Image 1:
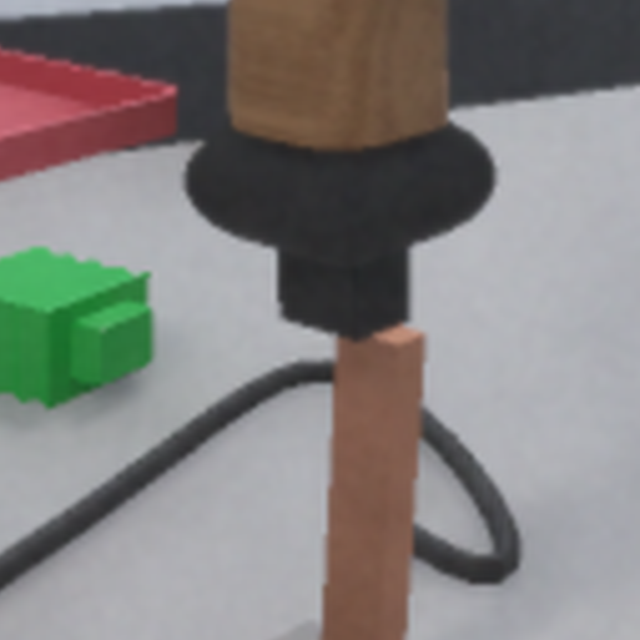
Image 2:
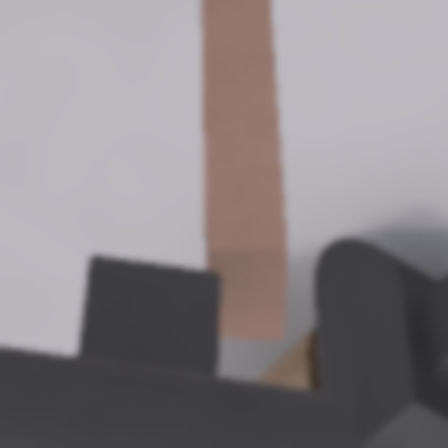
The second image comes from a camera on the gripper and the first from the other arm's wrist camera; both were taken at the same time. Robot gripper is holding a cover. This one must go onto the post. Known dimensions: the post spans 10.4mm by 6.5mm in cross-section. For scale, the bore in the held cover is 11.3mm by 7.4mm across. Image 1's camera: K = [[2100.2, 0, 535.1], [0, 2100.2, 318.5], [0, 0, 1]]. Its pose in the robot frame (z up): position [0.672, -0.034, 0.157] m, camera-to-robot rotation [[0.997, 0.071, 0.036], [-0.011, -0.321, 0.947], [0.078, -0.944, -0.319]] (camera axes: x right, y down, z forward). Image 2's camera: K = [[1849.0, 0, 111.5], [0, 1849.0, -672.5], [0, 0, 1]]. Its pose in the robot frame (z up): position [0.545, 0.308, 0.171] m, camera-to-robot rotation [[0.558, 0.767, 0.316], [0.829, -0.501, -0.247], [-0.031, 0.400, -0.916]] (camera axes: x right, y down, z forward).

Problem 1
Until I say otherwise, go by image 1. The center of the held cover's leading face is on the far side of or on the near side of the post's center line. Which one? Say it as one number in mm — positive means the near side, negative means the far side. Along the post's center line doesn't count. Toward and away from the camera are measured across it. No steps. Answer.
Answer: 6.6
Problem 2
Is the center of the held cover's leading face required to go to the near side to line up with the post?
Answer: no
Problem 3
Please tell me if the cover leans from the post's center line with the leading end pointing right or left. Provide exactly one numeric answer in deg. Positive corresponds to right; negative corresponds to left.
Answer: 4.0
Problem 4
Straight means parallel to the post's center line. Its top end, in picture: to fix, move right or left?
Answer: right
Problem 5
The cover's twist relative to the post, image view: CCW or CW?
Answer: CW
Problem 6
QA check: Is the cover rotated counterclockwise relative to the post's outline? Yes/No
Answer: No
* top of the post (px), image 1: (381, 329)
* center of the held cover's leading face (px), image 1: (344, 320)
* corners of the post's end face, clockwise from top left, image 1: (336, 326), (366, 315), (426, 333), (397, 344)
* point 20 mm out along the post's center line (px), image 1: (389, 189)
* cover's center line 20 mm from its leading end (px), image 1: (341, 175)
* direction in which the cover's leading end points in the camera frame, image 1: [-0.01, 0.94, 0.34]
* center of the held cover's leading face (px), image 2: (146, 326)
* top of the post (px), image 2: (246, 295)
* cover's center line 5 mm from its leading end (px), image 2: (142, 380)
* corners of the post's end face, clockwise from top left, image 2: (208, 249), (288, 251), (283, 340), (206, 337)
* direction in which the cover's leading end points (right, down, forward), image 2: [0.08, -0.35, 0.93]
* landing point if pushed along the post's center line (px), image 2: (147, 291)
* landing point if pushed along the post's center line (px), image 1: (343, 343)
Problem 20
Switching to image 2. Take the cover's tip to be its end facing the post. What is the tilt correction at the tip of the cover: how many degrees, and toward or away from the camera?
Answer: 2.9° toward the camera
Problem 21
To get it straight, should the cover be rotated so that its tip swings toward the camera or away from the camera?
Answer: Toward the camera
